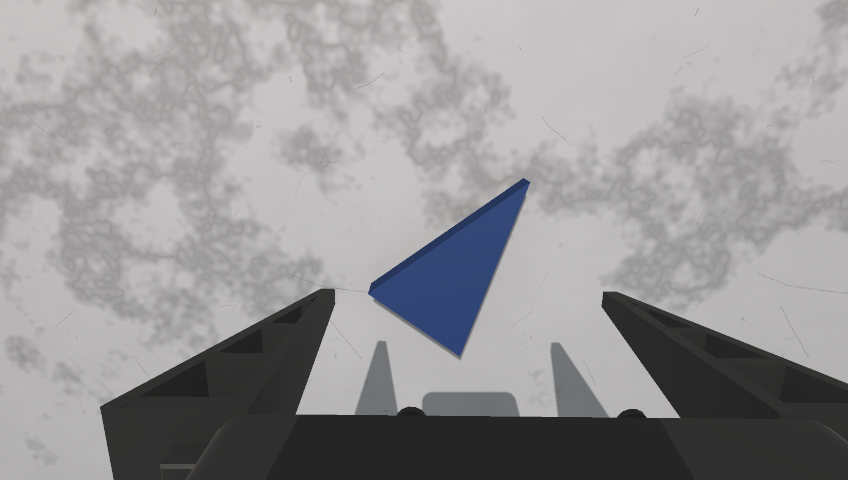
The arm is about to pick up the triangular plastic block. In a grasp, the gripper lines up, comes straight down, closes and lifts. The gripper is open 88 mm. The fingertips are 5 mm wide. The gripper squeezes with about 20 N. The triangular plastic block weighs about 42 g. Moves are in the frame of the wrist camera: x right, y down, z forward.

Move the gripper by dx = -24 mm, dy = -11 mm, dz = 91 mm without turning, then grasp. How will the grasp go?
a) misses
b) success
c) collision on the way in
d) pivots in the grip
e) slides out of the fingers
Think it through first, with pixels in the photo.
Open fingertips: (322, 253) and (491, 255)
Their height above the table: 10 mm
Way in: a finger hits the triangular plastic block at (501, 254).
Answer: c
